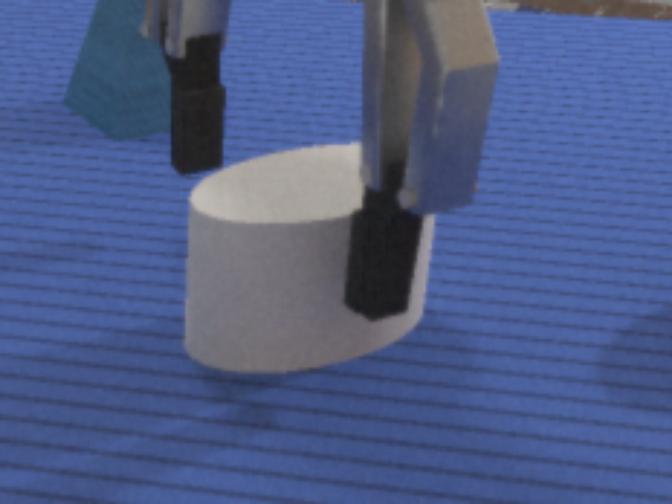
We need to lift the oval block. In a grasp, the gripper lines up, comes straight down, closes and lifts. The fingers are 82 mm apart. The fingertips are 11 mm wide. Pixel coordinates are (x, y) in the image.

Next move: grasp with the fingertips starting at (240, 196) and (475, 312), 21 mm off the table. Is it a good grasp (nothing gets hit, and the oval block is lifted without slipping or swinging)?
Yes
